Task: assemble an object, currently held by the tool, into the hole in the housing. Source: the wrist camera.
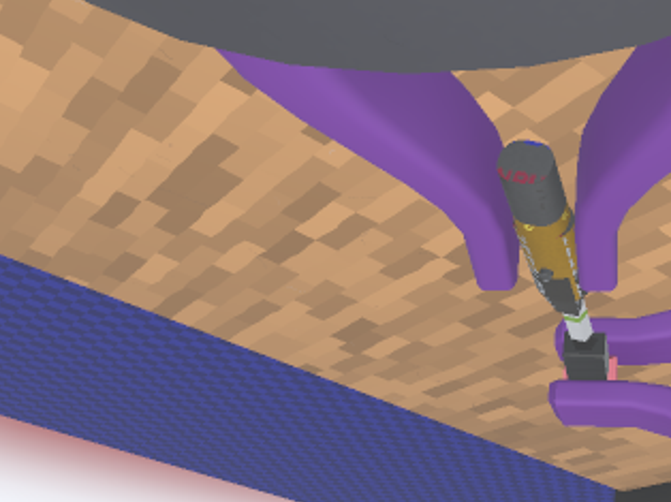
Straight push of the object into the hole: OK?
No. Swing the object's rear end 3 degrees right, pivoting on its leading end. Turn it 12 degrees counterclockwise, as seen from its rear end. Move the object 0.5 mm right and 1.6 mm away from the camera. Then slide it straight in.
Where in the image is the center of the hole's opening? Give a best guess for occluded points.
(584, 343)
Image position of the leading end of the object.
(579, 335)
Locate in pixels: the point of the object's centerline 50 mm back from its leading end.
(538, 204)
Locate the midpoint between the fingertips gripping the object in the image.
(549, 257)
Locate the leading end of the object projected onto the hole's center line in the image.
(581, 327)
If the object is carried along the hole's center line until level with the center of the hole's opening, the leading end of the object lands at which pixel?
(582, 350)
